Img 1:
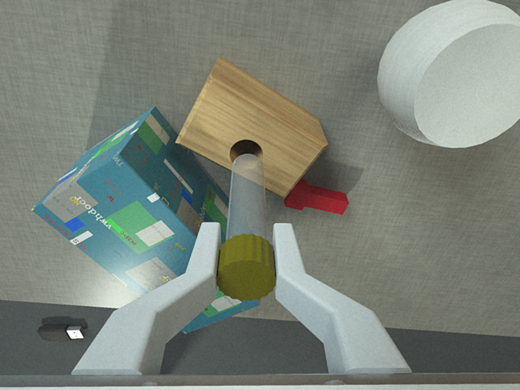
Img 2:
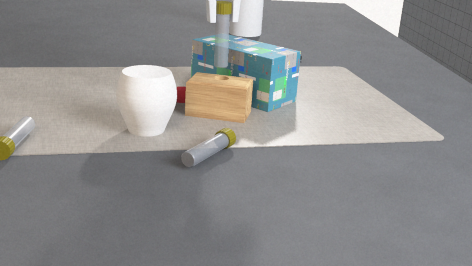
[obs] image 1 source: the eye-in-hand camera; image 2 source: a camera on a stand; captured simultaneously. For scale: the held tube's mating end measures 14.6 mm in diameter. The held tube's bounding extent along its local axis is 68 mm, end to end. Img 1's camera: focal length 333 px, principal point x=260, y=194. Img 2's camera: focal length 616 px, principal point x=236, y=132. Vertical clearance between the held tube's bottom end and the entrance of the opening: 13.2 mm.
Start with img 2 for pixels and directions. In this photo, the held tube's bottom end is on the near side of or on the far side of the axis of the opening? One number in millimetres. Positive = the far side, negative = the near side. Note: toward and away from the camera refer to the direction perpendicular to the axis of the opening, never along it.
-1
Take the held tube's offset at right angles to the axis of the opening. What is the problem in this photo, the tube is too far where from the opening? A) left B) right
A
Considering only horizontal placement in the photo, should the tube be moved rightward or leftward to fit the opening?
It should be moved rightward.
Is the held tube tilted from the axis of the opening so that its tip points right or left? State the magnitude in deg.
1° right
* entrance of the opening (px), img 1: x=246, y=154
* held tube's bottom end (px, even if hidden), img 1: x=248, y=166
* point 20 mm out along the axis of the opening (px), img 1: x=245, y=175
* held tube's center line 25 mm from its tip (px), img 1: x=247, y=197
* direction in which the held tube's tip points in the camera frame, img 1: [-0.02, -0.57, 0.82]
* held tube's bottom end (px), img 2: x=220, y=66
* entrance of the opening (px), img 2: x=221, y=78
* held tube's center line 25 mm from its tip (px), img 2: x=221, y=43
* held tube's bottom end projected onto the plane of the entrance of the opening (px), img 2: x=220, y=78
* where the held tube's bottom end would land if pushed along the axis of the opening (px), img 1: x=248, y=153
